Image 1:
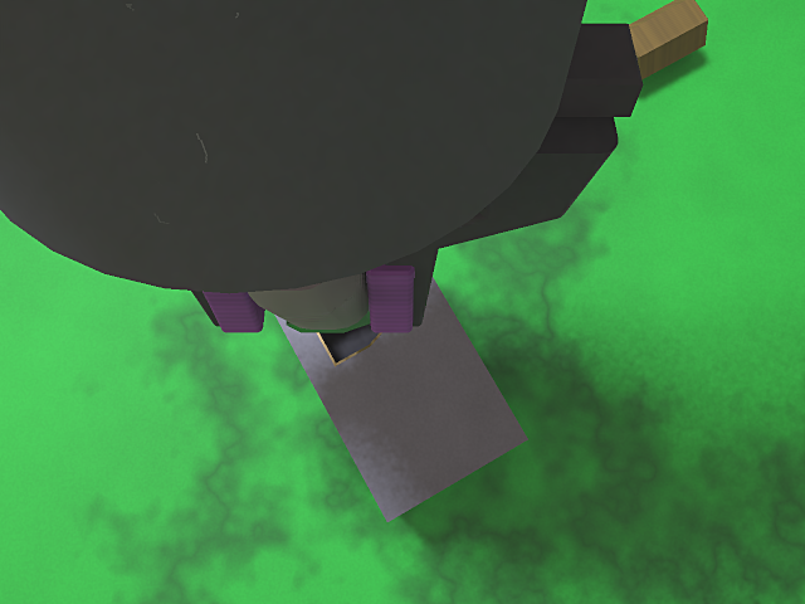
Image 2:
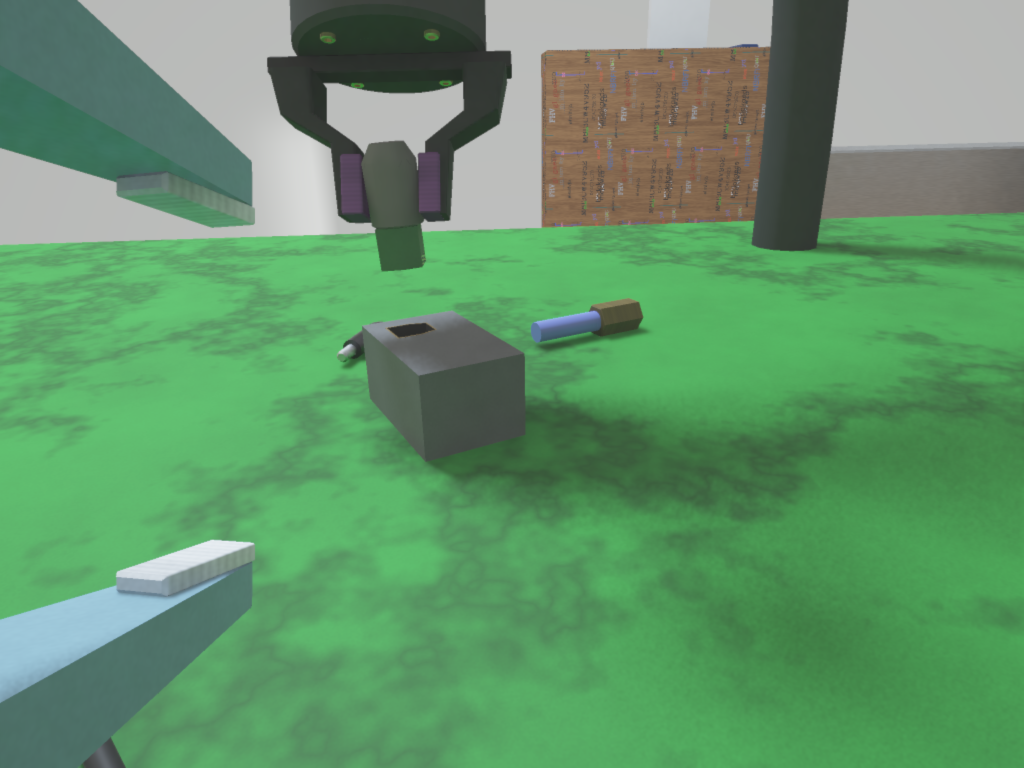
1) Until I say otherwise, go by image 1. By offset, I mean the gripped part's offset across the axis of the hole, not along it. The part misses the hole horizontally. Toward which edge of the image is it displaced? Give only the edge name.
left
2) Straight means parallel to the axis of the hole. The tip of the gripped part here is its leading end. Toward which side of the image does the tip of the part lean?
Right
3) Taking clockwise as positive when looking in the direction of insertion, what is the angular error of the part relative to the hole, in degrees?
30°
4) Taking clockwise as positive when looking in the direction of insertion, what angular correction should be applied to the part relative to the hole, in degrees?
-30°
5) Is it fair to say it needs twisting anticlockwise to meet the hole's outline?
Yes
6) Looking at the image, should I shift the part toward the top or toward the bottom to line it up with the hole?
Shift it toward the bottom of the image.
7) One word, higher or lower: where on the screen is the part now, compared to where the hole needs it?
higher
